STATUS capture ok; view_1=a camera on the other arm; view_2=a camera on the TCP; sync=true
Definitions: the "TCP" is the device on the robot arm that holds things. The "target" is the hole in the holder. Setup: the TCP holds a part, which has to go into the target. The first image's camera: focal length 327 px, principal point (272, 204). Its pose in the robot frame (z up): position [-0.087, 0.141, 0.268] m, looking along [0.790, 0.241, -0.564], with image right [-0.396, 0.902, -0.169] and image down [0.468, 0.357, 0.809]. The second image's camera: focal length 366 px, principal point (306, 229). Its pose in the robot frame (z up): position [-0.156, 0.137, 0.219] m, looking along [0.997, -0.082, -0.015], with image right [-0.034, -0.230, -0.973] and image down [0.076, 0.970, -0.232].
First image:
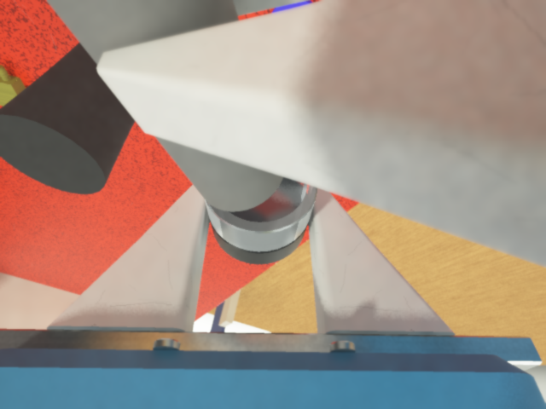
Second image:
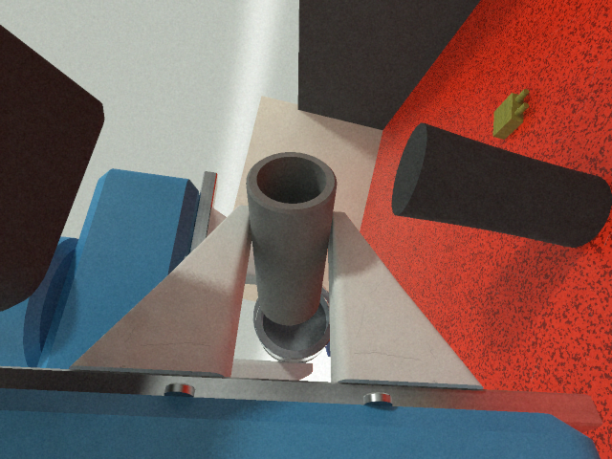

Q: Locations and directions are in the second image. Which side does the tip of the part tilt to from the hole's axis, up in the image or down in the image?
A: down
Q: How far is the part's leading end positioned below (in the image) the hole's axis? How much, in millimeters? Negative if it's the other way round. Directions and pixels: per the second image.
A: -5.0
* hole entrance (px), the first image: (260, 180)
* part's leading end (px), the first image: (241, 172)
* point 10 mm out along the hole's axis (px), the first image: (261, 157)
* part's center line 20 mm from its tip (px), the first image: (209, 113)
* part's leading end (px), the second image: (289, 296)
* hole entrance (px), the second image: (295, 314)
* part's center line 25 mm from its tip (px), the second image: (290, 255)
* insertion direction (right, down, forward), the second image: [-0.04, 0.42, 0.91]
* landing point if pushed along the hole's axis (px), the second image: (289, 301)
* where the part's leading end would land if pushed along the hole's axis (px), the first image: (241, 187)
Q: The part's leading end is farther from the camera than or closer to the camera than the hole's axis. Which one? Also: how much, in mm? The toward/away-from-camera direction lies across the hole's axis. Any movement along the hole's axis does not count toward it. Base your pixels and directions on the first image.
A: 2.2 mm closer
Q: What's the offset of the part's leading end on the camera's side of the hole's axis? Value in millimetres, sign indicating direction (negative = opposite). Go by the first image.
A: +2.2
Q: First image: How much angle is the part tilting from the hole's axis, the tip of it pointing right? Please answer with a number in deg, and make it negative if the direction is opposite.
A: +16
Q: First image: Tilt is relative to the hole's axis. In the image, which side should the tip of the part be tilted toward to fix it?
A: Left
